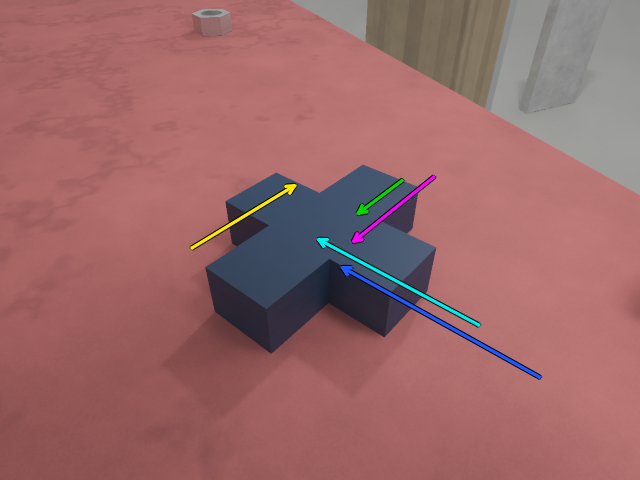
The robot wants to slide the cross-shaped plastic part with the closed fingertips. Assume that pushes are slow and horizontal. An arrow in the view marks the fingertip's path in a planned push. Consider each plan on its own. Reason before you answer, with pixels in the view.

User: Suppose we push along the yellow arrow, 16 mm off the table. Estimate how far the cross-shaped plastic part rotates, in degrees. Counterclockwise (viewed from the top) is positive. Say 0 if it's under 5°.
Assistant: Center of mass: (323, 245)
Path: (191, 248) to (294, 185)
Looking along the push, its line passes 33 mm left of the center of mass.
Pushing on the left turns it clockwise.
Answer: -41

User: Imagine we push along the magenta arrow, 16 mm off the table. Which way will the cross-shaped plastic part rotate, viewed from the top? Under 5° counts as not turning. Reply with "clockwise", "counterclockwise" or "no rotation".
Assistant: Center of mass: (323, 245)
Path: (433, 176) to (353, 241)
Looking along the push, its line passes 11 mm left of the center of mass.
Pushing on the left turns it clockwise.
Answer: clockwise
